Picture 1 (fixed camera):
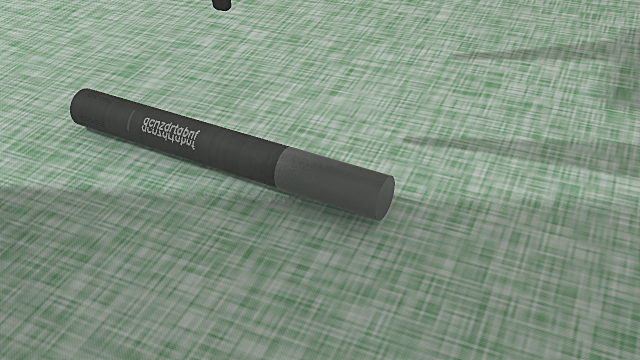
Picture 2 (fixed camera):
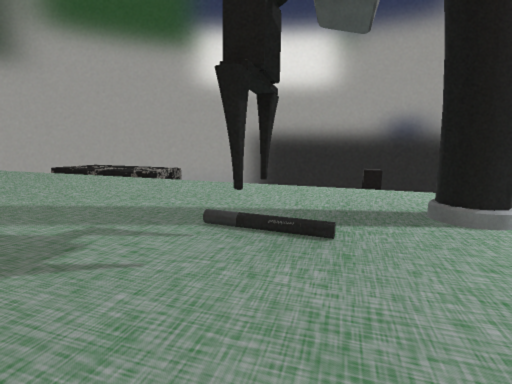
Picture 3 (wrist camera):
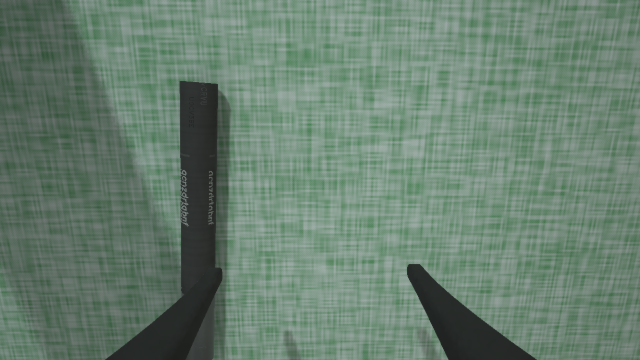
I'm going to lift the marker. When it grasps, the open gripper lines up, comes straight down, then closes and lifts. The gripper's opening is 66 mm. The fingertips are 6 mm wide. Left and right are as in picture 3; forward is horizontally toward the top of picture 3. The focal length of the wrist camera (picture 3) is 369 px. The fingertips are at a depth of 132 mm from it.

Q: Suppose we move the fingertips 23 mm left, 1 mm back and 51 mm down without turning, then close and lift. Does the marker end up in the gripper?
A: No

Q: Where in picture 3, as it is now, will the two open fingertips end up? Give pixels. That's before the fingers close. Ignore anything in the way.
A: (200, 225) and (335, 223)

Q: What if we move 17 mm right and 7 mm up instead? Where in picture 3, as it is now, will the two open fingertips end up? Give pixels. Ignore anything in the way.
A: (267, 282) and (460, 279)

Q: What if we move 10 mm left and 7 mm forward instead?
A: (192, 255) and (380, 252)

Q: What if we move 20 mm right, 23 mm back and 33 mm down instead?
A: (286, 283) and (429, 281)

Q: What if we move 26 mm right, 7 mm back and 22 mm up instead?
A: (291, 329) and (507, 325)
